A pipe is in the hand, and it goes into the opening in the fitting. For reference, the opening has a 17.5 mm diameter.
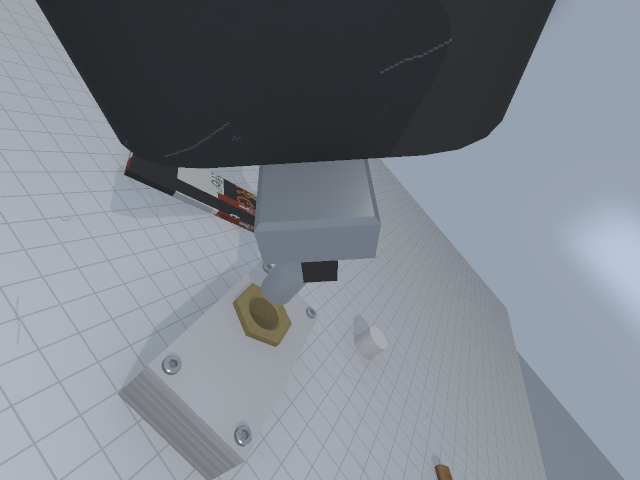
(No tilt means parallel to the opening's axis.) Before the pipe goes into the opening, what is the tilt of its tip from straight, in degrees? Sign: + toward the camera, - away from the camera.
-18°

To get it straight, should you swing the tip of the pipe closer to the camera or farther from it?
closer

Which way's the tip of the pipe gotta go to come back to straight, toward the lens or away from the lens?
Toward

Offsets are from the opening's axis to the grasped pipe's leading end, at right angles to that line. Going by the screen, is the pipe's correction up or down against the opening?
The correction is down on the screen.

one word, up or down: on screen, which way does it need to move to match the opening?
down

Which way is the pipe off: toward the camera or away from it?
Toward the camera, 7 mm.

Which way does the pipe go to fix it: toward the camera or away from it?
Away from the camera, 7 mm.

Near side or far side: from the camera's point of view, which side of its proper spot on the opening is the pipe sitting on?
Near side
